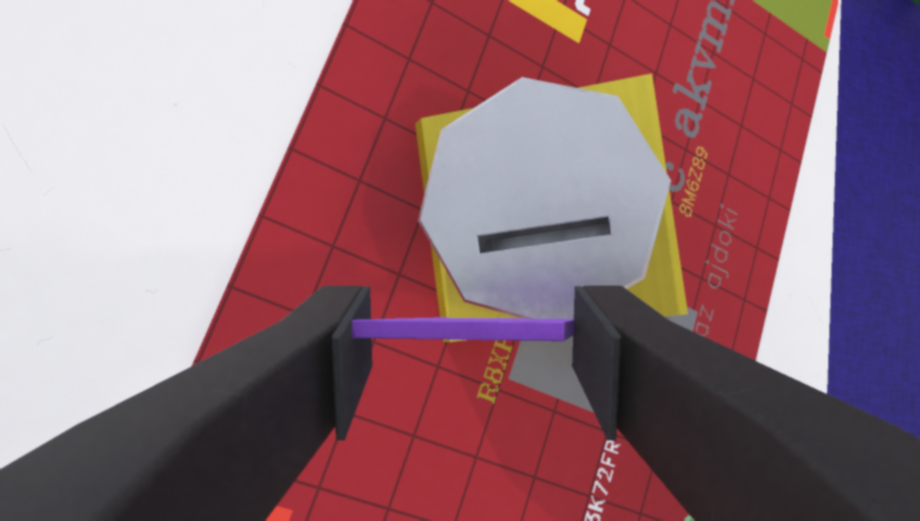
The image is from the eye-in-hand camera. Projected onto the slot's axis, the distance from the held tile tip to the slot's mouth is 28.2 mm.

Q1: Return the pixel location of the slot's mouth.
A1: (542,235)
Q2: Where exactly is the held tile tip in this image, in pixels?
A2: (507,324)
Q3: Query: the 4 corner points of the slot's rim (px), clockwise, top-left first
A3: (477,236), (608,216), (611,234), (479,253)
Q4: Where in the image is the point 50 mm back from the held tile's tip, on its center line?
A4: (467,328)
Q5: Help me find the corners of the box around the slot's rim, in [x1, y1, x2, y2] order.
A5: [477, 216, 611, 253]
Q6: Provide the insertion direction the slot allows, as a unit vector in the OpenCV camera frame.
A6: [0.22, 0.03, 0.98]
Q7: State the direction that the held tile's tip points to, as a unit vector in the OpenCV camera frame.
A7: [0.22, 0.08, 0.97]
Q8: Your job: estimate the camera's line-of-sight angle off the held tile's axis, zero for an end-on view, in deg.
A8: 8.8°
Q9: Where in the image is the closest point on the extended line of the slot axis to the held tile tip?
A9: (532,228)
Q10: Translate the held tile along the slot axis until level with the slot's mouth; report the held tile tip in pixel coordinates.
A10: (520,318)
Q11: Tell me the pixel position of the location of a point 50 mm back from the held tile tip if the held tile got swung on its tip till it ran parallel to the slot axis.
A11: (468,342)
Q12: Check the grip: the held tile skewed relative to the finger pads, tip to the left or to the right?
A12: Right
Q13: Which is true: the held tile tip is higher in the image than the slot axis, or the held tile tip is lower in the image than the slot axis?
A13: Lower
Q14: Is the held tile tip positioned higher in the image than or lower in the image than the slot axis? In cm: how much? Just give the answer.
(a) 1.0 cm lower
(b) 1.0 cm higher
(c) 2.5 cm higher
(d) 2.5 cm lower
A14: d
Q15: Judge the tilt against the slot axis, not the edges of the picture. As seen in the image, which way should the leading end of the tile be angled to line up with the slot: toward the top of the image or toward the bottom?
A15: top
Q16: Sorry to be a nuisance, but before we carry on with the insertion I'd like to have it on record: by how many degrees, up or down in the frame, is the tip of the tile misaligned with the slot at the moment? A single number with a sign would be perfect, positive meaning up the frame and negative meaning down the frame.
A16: -2.9°
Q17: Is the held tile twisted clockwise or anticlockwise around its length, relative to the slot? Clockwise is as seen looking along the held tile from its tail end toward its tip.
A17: Clockwise
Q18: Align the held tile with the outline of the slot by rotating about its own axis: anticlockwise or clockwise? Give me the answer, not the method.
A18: Anticlockwise
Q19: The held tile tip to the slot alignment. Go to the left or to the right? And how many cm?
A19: Right, 0.7 cm
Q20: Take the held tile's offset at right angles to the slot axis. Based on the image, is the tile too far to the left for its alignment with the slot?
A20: Yes
